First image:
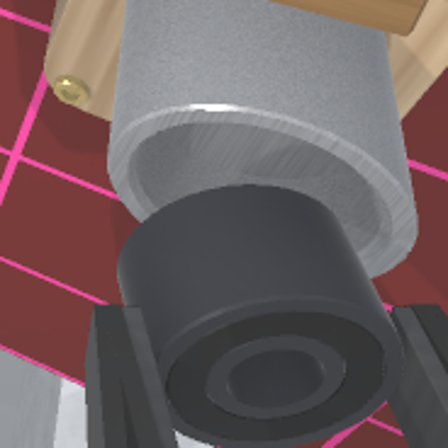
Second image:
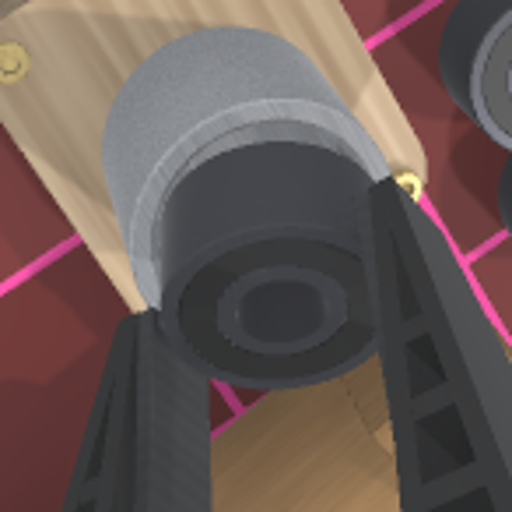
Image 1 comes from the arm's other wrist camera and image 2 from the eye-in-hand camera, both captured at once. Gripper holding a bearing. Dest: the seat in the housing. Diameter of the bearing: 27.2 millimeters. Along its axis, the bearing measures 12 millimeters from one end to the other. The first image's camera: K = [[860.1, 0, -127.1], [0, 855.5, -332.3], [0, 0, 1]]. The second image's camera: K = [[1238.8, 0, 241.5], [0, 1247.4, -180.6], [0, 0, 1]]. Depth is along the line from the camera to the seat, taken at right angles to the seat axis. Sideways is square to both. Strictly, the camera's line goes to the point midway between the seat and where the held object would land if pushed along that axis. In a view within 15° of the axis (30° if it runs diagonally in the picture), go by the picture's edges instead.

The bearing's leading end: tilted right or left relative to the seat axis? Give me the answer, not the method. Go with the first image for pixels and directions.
left

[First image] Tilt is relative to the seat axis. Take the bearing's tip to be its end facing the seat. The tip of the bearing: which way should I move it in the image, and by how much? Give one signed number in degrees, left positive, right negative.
-20.7°

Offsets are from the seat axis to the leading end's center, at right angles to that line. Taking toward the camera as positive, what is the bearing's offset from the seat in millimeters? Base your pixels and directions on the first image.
-3.2 mm

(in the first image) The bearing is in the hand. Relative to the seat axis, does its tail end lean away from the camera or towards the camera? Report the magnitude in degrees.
towards, 4.5°

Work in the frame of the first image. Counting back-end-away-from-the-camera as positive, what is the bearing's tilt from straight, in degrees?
-4.5 degrees
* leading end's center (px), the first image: (231, 262)
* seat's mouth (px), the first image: (252, 201)
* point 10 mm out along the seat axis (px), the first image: (254, 289)
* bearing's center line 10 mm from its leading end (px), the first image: (267, 357)
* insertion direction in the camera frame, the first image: [0.33, -0.49, 0.81]
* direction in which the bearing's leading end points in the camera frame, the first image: [0.00, -0.38, 0.92]
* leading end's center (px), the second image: (273, 226)
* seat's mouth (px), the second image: (267, 230)
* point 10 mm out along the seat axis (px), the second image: (289, 274)
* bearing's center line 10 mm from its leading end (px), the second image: (280, 296)
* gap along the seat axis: 6.0 mm
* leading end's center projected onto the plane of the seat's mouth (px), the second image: (261, 201)
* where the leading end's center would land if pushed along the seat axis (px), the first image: (231, 212)
